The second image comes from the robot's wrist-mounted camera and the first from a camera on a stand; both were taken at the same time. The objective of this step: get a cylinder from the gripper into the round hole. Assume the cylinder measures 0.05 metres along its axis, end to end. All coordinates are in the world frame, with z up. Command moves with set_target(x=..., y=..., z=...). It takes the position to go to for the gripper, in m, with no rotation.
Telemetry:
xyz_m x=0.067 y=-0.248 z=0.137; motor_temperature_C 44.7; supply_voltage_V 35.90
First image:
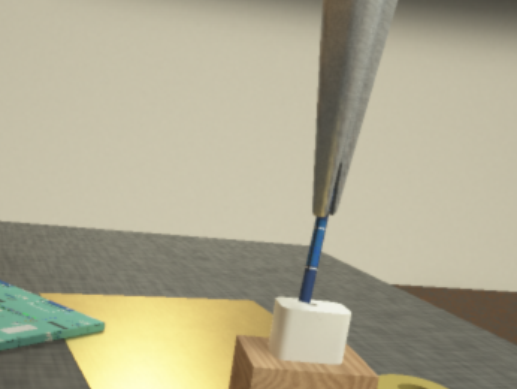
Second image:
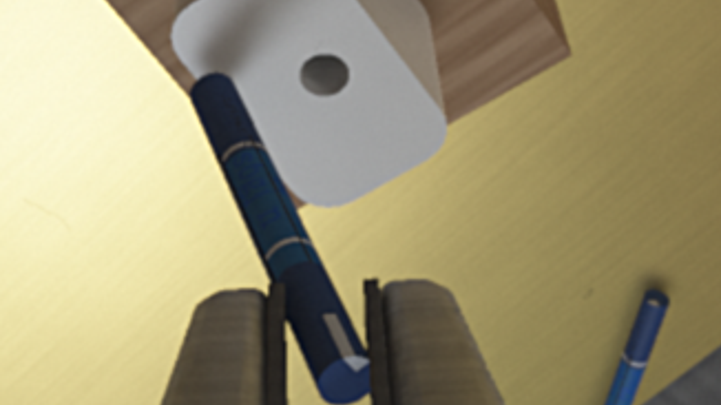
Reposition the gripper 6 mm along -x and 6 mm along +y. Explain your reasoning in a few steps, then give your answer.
Now at x=0.067 y=-0.248 z=0.137
Move by x=-0.006 y=0.006 z=0.000
x: 0.067 - 0.006 = 0.061
y: -0.248 + 0.006 = -0.242
z: 0.137 + 0.000 = 0.137
Final answer: set_target(x=0.061, y=-0.242, z=0.137)
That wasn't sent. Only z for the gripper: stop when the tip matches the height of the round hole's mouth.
set_target(x=0.067, y=-0.248, z=0.134)
